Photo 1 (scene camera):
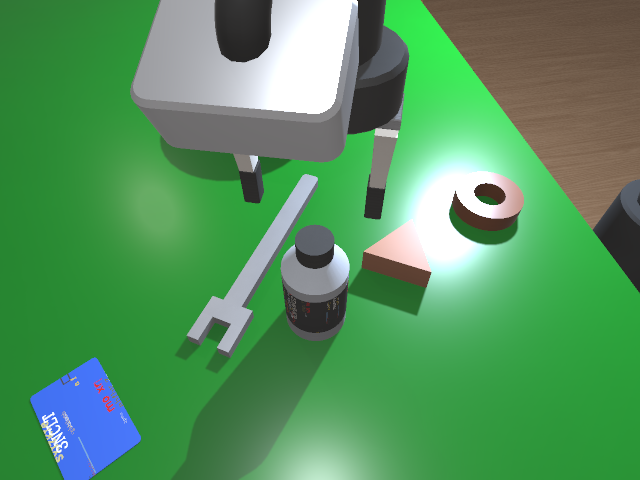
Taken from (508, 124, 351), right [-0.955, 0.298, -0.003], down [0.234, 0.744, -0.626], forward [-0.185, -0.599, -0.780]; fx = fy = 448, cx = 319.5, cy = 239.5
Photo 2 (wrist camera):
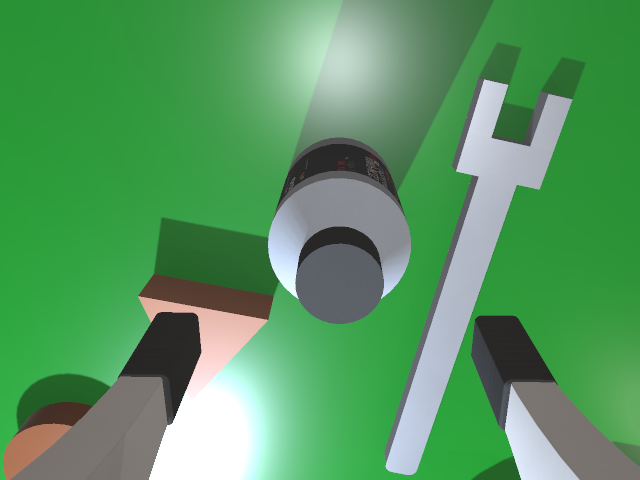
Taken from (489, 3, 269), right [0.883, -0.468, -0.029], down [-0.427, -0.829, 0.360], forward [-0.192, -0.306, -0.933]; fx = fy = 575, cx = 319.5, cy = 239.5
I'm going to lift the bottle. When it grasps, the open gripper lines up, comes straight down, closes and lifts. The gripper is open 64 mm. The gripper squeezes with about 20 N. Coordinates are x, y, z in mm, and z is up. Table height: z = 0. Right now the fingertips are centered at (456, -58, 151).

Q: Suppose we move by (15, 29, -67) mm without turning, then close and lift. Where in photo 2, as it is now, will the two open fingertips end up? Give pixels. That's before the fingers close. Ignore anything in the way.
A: (237, 141) and (435, 142)

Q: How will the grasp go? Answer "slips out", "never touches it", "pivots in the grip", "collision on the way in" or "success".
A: never touches it

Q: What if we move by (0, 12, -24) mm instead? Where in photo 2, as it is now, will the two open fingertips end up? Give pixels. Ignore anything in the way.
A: (197, 255) and (436, 257)

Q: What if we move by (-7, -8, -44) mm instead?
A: (225, 290) and (428, 291)
